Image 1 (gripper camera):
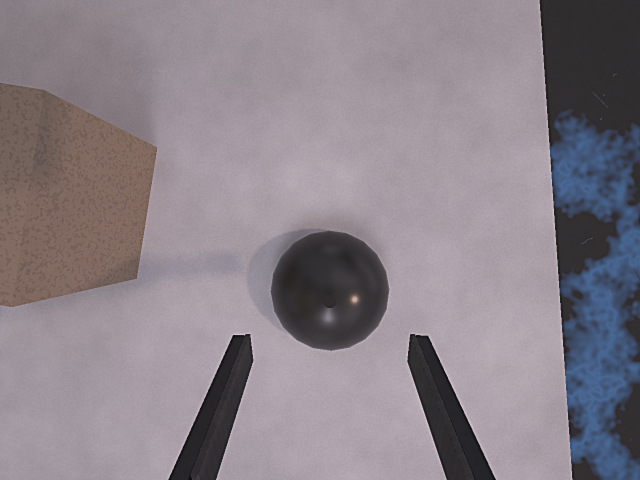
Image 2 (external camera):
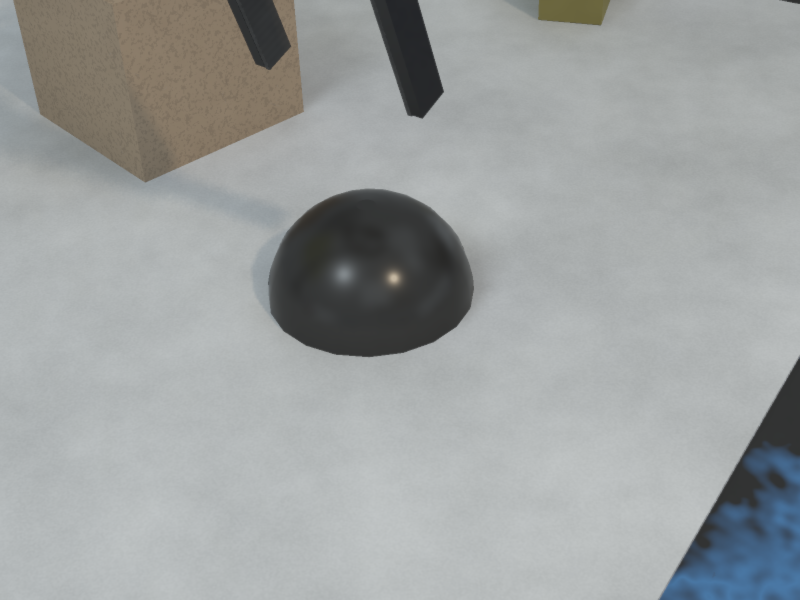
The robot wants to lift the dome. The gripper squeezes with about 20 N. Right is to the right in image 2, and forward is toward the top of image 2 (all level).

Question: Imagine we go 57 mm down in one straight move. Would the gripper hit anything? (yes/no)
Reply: yes
